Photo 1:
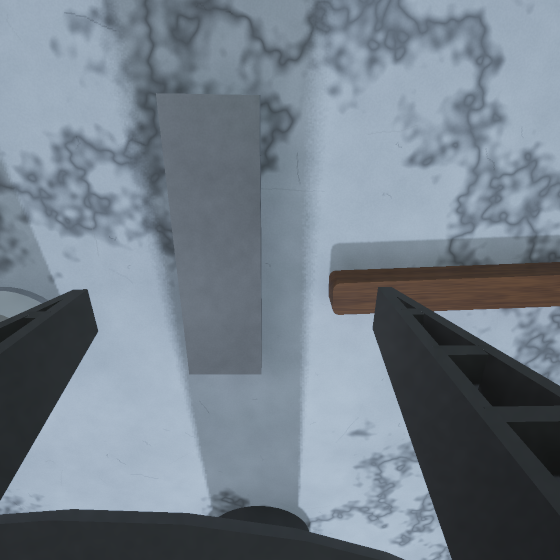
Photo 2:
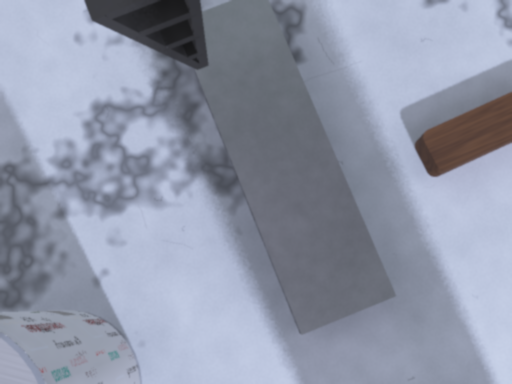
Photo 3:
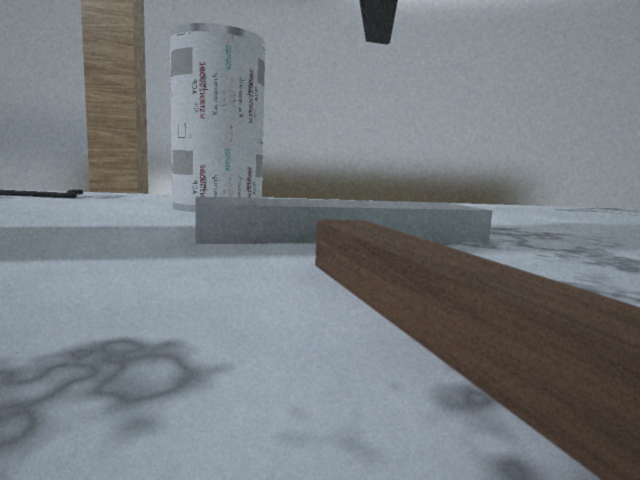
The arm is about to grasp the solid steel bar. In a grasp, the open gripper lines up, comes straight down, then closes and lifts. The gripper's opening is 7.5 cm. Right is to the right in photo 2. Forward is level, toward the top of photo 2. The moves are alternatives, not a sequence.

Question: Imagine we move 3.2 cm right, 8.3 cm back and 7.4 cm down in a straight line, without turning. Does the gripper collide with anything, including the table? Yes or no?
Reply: No

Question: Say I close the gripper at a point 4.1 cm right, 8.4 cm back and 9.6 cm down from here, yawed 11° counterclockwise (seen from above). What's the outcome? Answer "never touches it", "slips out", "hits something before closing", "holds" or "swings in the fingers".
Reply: hits something before closing

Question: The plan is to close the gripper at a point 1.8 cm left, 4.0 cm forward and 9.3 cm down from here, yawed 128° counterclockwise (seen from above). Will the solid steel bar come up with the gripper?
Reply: No.

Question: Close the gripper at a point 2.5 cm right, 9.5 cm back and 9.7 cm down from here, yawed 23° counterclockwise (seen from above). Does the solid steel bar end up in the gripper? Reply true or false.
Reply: false

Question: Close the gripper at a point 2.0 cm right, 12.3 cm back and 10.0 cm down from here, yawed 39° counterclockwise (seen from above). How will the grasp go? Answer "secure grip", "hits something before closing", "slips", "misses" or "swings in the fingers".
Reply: hits something before closing

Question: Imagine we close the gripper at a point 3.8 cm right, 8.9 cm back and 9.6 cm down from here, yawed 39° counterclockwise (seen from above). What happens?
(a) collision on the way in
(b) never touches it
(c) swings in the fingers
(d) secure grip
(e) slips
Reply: e

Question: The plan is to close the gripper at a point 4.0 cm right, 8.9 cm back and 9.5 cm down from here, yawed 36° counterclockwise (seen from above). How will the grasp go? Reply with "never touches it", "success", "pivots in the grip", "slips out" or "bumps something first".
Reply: slips out

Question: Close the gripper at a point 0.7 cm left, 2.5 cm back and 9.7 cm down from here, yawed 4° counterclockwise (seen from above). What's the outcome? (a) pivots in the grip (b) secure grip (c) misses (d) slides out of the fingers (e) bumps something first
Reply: b

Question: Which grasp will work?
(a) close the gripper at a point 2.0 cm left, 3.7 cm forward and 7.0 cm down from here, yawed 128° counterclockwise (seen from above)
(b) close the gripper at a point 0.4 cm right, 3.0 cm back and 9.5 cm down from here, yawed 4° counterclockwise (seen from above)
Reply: (b)

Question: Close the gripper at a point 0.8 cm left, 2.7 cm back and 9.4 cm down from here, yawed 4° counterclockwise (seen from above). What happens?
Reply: It's held firmly, and lifts cleanly.

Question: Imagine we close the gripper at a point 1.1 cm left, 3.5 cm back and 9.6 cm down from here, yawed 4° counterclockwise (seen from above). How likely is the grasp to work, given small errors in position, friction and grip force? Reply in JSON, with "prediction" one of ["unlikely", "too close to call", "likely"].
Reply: {"prediction": "likely"}

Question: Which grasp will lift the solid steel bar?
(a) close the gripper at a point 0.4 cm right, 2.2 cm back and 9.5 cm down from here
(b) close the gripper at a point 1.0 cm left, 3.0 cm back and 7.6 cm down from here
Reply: (a)
